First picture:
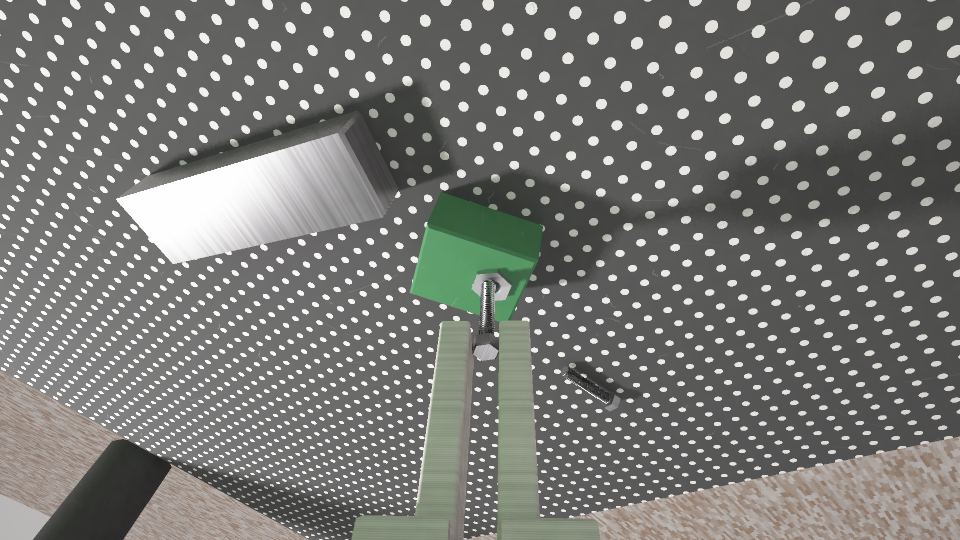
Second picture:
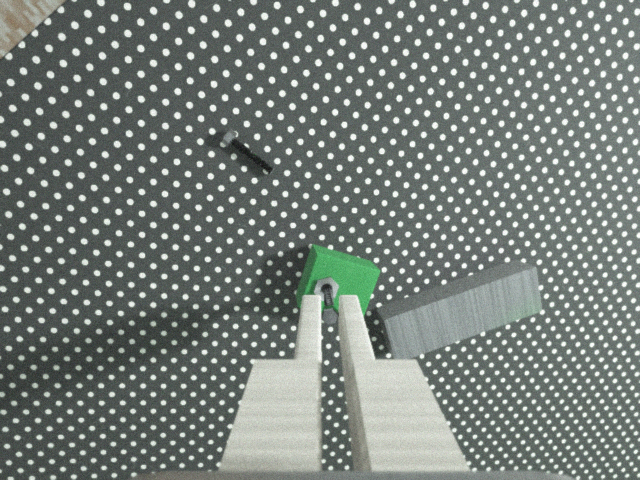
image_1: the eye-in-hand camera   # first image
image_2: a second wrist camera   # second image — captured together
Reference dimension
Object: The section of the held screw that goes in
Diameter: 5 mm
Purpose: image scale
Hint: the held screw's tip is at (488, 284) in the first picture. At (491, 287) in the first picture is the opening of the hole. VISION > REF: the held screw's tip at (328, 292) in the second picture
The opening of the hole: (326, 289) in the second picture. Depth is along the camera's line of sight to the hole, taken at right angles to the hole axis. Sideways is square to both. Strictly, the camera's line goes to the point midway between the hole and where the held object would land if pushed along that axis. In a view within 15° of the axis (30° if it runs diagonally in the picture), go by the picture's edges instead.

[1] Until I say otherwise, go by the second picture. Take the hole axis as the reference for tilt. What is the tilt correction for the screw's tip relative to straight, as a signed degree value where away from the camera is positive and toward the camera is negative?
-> -3°

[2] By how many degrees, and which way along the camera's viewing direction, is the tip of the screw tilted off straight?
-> 3° away from the camera

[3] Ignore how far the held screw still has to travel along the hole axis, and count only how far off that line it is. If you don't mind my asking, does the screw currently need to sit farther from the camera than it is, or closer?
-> closer

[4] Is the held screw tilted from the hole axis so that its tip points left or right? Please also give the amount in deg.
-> 7° right

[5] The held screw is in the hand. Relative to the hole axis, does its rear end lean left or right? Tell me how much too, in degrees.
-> 7° left

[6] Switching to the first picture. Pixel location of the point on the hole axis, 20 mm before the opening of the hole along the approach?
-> (481, 328)

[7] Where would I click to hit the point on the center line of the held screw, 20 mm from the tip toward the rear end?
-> (486, 326)

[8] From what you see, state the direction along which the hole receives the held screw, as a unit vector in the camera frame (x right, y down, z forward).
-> [0.17, -0.63, 0.76]

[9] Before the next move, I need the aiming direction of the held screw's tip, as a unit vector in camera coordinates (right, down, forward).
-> [0.04, -0.64, 0.77]

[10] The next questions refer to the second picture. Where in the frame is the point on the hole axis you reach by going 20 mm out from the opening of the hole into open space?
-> (332, 303)

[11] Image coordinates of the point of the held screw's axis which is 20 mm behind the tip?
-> (329, 307)

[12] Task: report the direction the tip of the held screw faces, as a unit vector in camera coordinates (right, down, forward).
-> [0.00, -0.22, 0.98]

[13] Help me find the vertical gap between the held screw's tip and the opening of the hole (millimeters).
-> 0.5

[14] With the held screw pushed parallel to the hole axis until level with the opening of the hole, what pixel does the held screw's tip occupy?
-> (328, 292)

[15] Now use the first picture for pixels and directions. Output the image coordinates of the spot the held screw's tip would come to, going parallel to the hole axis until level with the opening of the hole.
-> (488, 283)
